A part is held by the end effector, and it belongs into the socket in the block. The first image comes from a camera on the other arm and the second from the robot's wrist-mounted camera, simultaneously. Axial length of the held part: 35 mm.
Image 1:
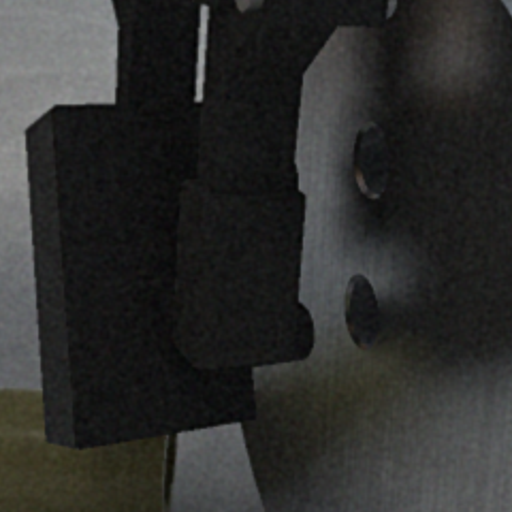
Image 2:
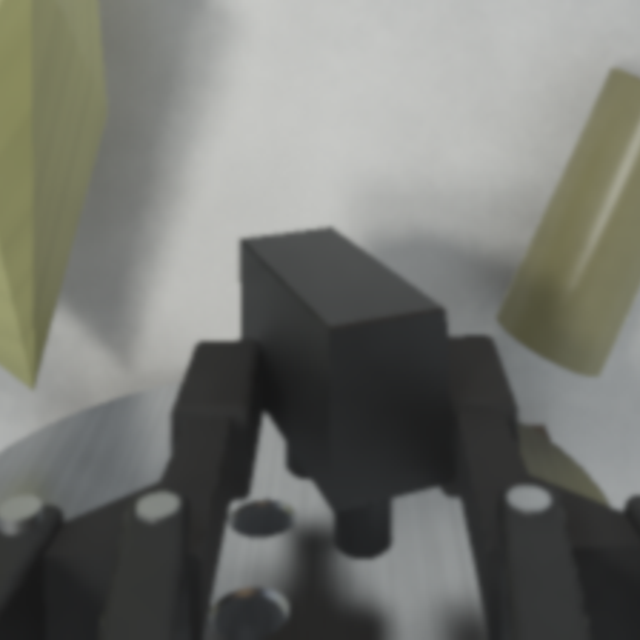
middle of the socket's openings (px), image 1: [365, 236]
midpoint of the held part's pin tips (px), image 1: [296, 254]
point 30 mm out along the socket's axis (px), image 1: [155, 256]
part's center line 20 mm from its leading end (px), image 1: [163, 267]
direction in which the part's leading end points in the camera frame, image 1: [0.86, -0.02, 0.51]
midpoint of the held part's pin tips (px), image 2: [335, 504]
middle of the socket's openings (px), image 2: [256, 561]
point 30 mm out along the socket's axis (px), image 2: [252, 355]
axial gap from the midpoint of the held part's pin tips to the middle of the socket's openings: 5 mm
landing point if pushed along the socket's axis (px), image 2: [336, 537]
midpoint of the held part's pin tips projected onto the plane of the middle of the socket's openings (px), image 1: [327, 251]

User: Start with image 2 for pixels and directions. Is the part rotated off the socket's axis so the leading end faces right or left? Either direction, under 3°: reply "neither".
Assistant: neither

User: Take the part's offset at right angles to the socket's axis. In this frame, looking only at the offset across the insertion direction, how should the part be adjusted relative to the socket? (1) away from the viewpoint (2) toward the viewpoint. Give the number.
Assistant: 2

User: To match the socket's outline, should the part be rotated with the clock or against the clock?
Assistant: with

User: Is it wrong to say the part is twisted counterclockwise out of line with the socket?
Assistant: No

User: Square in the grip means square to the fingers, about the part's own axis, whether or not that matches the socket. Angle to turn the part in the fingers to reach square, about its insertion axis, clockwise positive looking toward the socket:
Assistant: +21°

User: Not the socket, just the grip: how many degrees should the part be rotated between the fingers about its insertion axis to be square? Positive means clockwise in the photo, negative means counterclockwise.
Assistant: 21°

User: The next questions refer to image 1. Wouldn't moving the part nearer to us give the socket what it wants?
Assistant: Yes
